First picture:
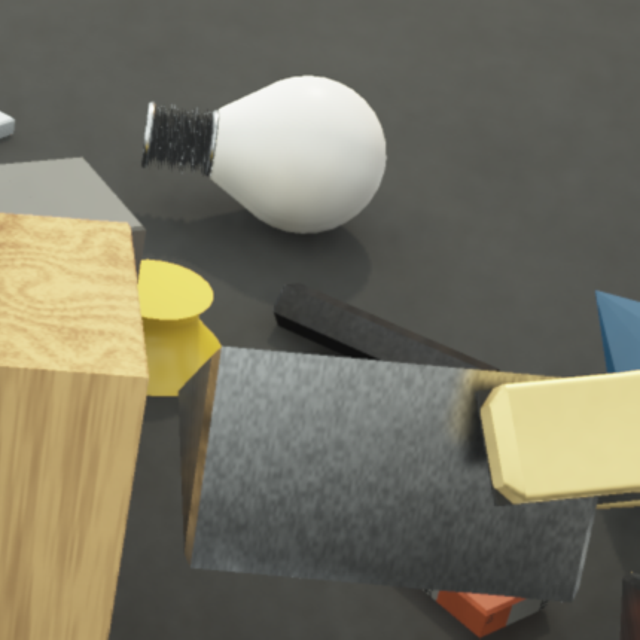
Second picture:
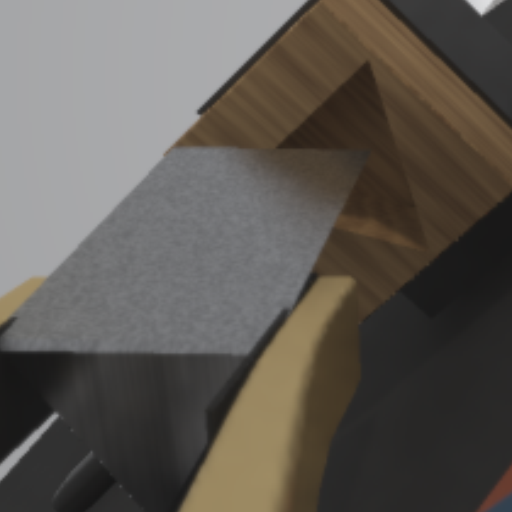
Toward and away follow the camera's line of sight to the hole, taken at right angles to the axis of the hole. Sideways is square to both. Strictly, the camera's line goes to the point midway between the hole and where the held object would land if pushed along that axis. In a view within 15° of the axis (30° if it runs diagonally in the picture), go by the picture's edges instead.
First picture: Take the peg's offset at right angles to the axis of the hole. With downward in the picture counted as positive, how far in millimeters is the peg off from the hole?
-1 mm
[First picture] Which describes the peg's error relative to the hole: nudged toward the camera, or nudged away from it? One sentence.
It's nudged toward the camera.
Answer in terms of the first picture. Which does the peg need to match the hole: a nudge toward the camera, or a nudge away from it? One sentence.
It needs a nudge away from the camera.
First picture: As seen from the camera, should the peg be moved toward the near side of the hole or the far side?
far
